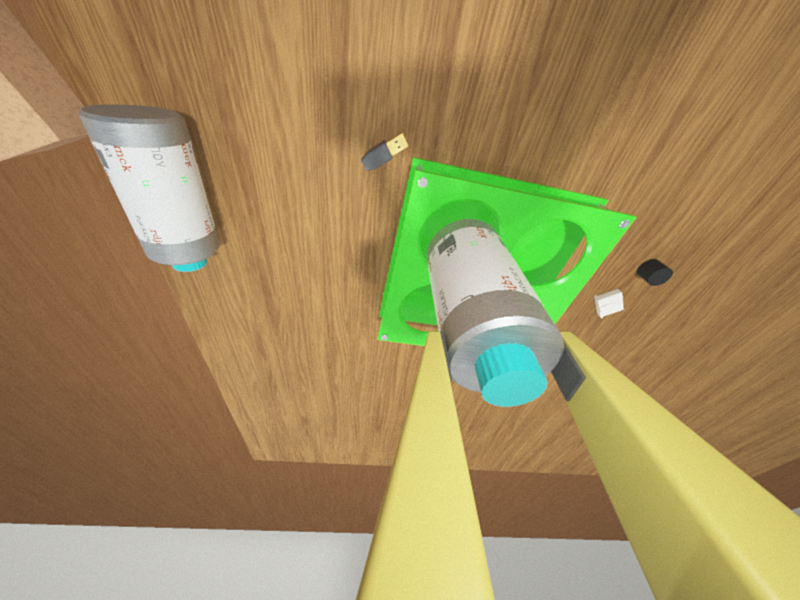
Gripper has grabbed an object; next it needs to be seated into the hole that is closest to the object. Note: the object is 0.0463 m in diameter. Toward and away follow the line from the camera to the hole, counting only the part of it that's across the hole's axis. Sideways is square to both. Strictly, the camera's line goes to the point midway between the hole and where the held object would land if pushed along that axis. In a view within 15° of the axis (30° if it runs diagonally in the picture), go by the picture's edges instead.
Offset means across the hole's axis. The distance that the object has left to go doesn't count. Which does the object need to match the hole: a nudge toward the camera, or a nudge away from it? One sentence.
It needs a nudge away from the camera.

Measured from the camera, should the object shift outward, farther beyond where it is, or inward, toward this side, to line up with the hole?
Outward
